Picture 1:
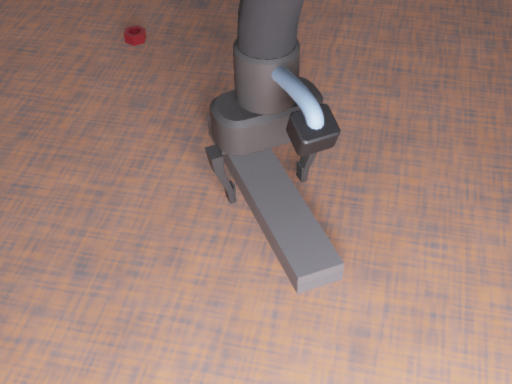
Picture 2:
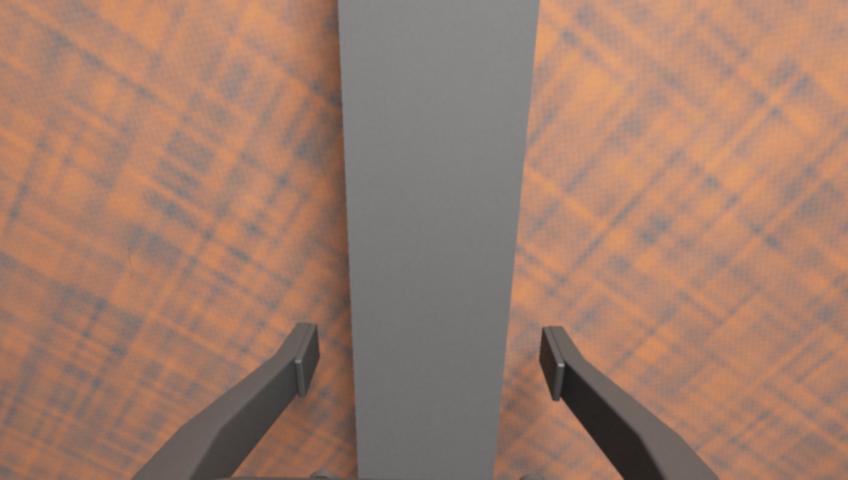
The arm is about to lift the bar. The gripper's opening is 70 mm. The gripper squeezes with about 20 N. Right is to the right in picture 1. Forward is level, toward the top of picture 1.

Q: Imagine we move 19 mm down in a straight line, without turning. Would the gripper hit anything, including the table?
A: Yes.
